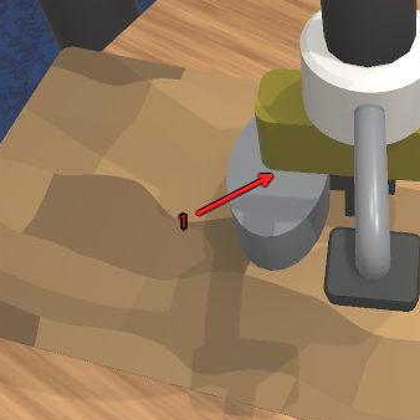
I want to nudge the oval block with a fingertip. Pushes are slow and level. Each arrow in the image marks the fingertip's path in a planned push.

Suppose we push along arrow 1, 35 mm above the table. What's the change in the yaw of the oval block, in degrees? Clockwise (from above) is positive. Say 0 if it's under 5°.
0
